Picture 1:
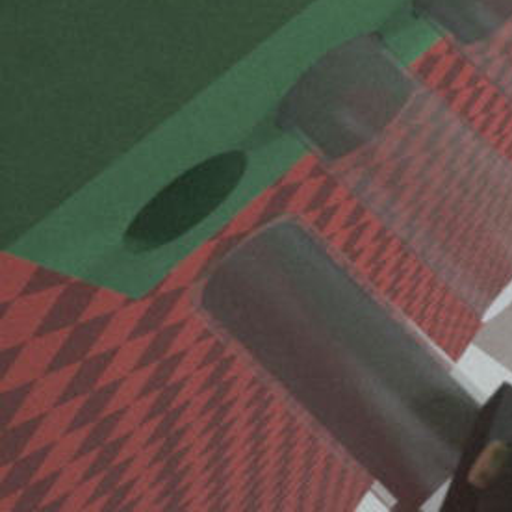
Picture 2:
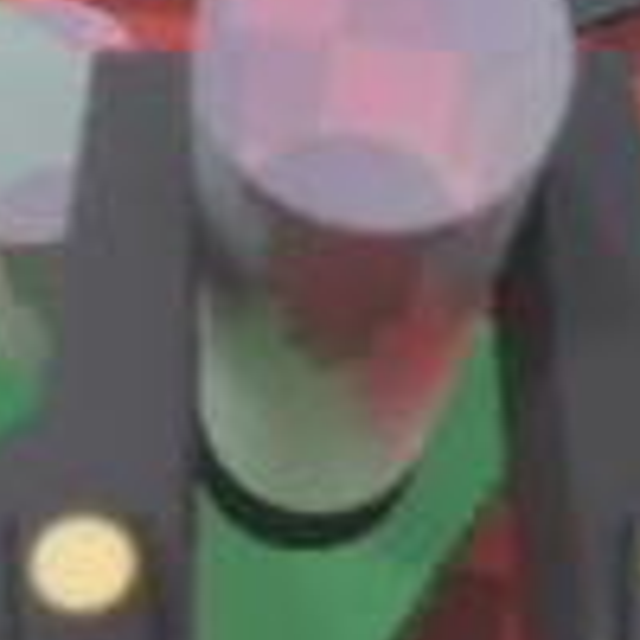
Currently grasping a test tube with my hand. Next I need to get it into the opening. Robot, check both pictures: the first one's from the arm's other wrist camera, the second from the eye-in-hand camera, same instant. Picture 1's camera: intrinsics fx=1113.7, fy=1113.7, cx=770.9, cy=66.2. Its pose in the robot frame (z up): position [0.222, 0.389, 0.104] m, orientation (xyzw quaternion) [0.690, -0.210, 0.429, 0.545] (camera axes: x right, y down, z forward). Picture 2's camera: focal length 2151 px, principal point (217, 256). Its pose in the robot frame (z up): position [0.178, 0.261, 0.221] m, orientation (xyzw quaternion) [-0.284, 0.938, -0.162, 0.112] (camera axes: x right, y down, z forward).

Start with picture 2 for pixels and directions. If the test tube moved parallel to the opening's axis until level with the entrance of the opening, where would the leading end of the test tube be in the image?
(310, 430)
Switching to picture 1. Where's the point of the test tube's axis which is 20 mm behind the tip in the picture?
(343, 356)
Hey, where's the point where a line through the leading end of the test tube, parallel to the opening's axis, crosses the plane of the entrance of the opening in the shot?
(189, 203)
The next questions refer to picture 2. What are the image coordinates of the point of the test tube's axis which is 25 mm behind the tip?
(331, 320)
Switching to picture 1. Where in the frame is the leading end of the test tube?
(243, 256)
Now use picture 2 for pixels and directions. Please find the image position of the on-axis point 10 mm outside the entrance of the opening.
(310, 413)
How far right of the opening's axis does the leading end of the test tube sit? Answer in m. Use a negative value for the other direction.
0.000
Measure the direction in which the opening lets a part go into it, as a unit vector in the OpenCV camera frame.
[0.00, 0.29, 0.96]
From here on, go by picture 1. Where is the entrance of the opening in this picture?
(187, 202)
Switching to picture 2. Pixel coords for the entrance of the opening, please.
(305, 439)
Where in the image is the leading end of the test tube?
(315, 401)
